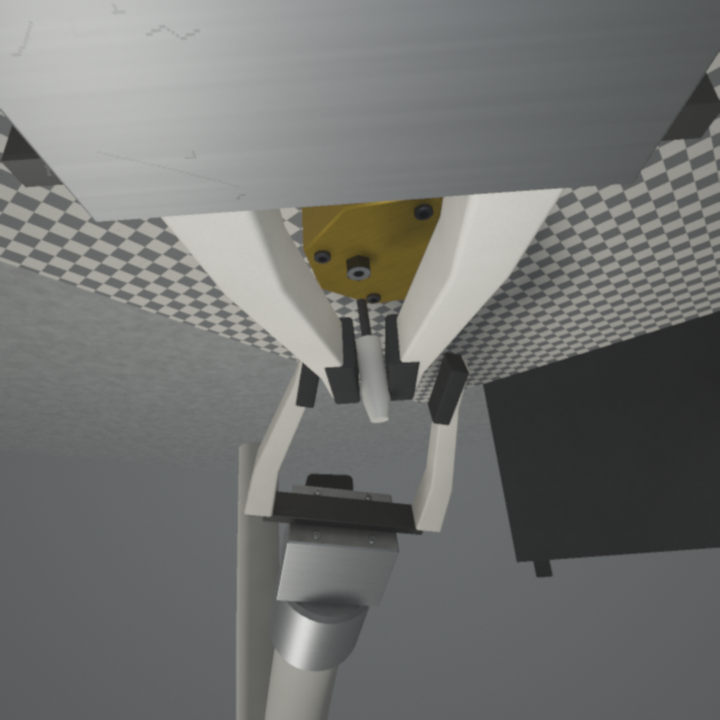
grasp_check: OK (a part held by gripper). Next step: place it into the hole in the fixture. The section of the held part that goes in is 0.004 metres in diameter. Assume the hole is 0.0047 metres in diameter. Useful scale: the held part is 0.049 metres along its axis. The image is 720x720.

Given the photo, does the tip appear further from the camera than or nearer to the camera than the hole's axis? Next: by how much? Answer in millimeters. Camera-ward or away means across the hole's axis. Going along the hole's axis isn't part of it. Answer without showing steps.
Nearer, 2.9 mm

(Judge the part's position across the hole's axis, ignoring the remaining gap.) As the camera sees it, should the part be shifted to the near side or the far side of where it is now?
the far side

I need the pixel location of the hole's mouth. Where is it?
[358, 273]

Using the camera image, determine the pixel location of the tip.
[361, 300]

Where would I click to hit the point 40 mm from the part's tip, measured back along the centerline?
[376, 395]

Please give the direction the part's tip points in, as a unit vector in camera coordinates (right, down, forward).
[-0.13, -0.91, 0.39]

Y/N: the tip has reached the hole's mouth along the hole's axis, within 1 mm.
No

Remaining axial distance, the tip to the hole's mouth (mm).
14.1 mm

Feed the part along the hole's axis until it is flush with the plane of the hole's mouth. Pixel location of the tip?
[358, 269]
